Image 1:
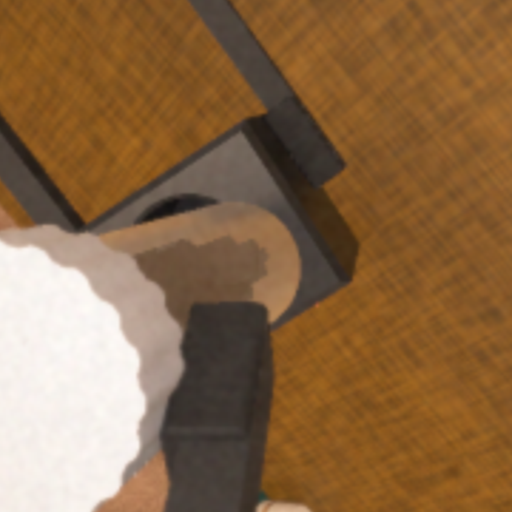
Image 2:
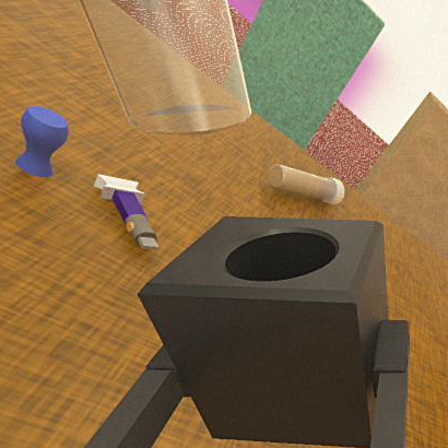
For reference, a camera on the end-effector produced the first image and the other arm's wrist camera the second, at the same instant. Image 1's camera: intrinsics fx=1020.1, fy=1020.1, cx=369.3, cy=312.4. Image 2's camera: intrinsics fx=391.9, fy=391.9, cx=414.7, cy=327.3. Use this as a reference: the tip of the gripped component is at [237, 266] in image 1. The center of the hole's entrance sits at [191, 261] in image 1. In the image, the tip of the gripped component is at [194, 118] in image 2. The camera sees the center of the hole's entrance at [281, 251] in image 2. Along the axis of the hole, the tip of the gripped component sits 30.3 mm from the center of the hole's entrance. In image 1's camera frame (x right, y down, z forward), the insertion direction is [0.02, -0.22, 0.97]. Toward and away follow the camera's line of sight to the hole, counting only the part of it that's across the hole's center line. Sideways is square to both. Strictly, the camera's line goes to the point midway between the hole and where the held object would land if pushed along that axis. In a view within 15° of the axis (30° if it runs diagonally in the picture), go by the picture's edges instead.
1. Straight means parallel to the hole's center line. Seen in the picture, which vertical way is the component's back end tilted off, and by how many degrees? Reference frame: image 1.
Up, 3°
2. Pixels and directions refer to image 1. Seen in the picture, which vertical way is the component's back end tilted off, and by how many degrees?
Up, 3°
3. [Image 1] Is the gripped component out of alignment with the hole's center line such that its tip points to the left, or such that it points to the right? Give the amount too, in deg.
Right, 6°
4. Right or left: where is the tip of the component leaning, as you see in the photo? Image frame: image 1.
right
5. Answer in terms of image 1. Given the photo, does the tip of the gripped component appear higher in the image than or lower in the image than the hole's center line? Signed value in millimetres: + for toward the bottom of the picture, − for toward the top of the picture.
-4.5
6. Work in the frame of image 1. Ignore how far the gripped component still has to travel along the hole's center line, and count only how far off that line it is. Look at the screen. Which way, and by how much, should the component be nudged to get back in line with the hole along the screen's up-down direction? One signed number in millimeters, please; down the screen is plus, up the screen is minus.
+4.5 mm
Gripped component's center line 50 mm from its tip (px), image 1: [152, 311]
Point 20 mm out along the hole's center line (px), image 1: [171, 278]
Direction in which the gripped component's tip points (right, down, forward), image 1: [0.12, -0.18, 0.98]
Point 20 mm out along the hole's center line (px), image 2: [262, 172]
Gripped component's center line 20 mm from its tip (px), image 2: [158, 4]
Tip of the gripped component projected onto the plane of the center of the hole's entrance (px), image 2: [232, 241]
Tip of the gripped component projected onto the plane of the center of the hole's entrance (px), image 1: [258, 241]
